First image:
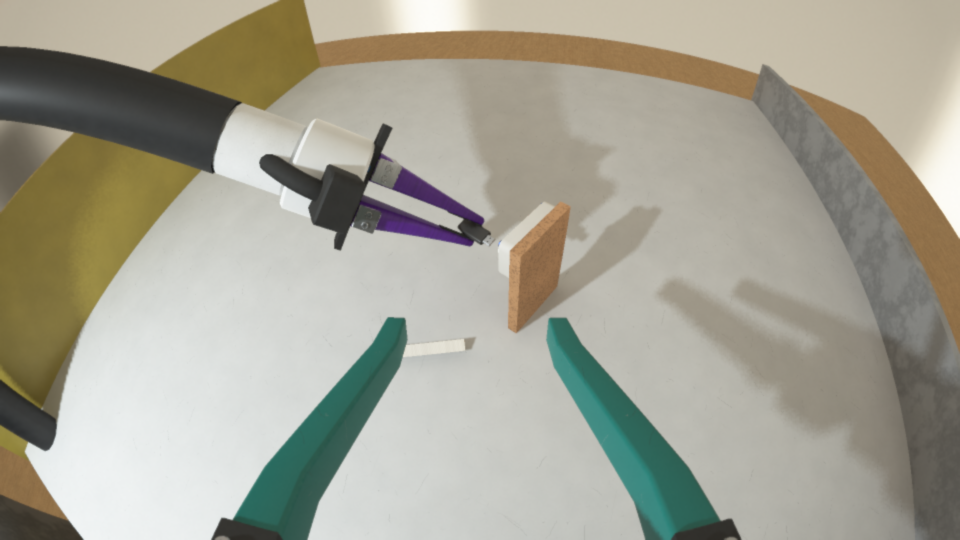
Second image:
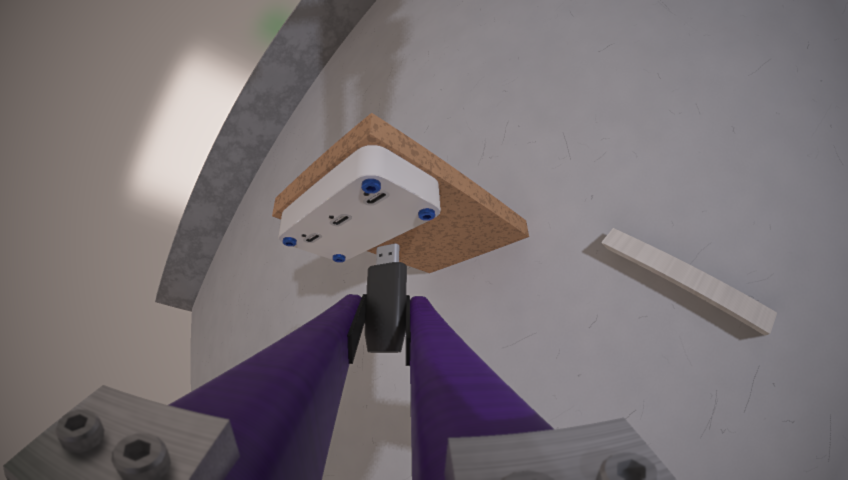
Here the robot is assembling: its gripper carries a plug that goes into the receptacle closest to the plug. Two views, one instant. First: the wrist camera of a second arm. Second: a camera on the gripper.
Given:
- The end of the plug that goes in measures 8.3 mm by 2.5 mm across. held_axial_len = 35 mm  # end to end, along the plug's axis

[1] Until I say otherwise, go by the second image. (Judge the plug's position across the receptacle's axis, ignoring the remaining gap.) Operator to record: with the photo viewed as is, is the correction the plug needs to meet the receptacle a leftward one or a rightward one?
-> Leftward

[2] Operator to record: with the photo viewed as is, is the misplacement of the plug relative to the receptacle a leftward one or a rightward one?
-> Rightward

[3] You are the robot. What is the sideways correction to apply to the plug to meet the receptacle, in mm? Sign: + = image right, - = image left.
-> -4.2 mm

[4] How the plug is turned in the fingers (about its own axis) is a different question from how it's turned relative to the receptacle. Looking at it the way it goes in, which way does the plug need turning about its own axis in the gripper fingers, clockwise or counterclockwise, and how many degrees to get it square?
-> 29.1° clockwise

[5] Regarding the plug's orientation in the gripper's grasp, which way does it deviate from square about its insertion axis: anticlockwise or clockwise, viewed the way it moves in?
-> Anticlockwise

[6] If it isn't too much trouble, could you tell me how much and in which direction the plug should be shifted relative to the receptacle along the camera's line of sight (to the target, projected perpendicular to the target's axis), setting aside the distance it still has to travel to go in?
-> 5.3 mm toward the camera

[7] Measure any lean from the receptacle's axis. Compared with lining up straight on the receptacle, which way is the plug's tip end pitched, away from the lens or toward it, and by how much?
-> Toward the lens, 2.5°

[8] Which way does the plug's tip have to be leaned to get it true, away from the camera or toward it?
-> Away

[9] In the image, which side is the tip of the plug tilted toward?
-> Right

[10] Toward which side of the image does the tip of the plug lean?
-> Right

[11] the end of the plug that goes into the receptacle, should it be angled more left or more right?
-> left

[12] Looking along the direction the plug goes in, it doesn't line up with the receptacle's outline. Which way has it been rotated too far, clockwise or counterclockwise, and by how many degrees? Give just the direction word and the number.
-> clockwise 16.7

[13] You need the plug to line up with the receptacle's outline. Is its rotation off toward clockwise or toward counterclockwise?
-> It's off toward clockwise.
